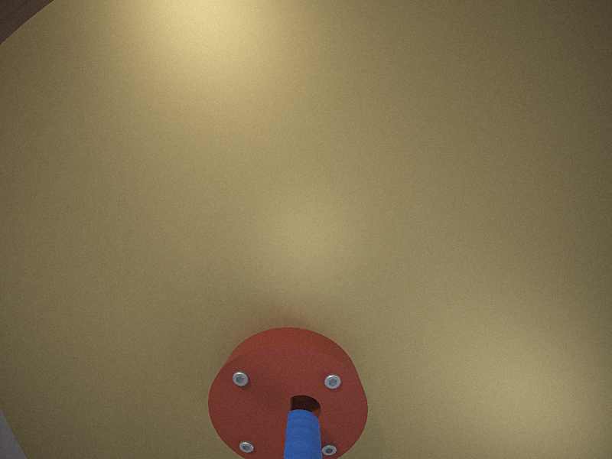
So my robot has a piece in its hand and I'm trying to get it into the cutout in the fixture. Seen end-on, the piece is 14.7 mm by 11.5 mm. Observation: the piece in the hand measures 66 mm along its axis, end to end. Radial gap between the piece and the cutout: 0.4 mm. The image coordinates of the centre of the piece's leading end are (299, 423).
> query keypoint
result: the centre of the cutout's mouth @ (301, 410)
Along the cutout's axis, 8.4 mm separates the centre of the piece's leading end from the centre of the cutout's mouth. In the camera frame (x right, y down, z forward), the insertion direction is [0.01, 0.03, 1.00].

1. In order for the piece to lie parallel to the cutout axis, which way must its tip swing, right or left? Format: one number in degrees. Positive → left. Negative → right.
0

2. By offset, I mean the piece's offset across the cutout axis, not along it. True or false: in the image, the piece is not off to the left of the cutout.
False

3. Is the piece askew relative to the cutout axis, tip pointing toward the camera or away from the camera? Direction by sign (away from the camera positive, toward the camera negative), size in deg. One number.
+3

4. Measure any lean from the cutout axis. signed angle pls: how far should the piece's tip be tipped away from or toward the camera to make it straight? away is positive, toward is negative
-3°
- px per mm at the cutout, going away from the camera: 2.0
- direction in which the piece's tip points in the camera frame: [0.00, 0.07, 1.00]
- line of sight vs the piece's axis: 34°
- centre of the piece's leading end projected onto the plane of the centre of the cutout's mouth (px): (300, 412)
